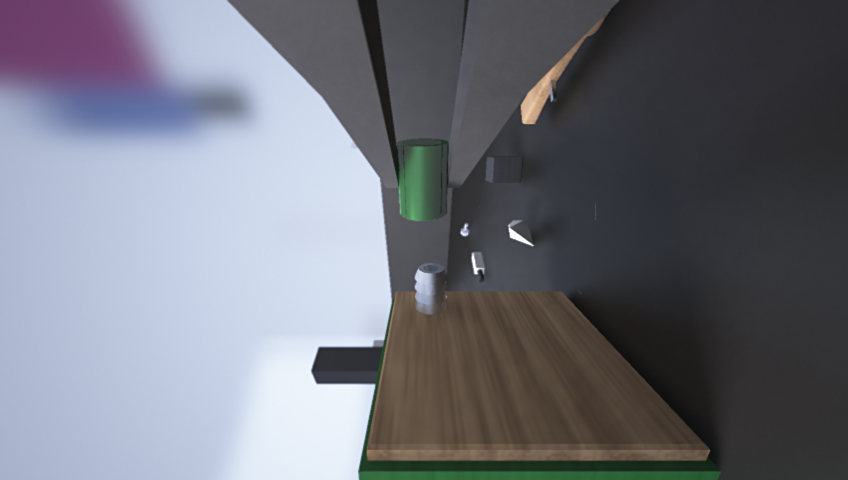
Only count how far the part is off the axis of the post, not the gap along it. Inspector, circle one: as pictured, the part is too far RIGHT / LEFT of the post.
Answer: Left
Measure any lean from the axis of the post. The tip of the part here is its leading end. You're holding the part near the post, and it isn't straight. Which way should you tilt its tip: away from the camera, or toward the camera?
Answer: toward
